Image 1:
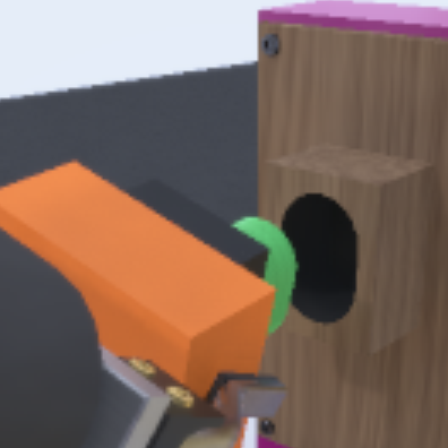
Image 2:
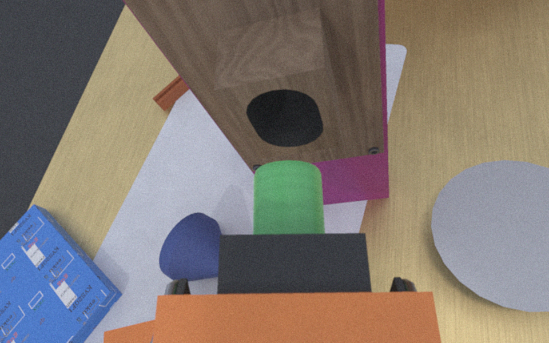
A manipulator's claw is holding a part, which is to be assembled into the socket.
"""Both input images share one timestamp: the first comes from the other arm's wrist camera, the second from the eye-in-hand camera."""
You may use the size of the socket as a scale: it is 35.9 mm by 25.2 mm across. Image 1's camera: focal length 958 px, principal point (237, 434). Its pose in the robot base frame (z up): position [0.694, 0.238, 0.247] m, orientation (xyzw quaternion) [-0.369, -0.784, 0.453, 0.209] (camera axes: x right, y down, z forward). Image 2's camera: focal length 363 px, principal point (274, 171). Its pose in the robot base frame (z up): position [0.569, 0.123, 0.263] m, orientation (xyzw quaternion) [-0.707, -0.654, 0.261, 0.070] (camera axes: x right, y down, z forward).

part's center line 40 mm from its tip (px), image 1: (146, 338)
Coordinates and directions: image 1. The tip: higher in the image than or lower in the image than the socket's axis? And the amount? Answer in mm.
higher, 2.6 mm
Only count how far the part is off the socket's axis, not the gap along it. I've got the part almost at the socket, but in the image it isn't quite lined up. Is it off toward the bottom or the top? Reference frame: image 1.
top
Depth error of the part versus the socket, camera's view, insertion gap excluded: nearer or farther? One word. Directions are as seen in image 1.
nearer
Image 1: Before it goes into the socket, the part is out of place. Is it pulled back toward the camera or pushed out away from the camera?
Pulled back
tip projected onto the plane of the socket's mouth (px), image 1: (319, 248)
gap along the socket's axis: 25.0 mm
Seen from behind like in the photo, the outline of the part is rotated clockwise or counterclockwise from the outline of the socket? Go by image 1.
clockwise
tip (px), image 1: (261, 275)
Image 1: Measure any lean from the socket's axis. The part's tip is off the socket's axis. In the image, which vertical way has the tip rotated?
Up
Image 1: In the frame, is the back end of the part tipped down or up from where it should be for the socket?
down
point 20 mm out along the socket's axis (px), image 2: (287, 170)
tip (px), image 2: (286, 179)
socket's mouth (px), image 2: (286, 121)
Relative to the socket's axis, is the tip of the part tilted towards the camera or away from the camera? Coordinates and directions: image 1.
towards
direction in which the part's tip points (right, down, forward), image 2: [-0.01, -0.92, 0.39]
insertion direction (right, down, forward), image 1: [0.64, -0.39, 0.66]
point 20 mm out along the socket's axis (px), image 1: (271, 281)
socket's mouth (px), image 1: (317, 260)
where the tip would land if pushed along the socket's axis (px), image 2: (285, 116)
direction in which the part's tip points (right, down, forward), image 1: [0.65, -0.45, 0.61]
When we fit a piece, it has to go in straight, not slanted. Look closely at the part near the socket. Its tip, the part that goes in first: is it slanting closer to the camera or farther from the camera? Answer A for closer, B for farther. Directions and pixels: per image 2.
A
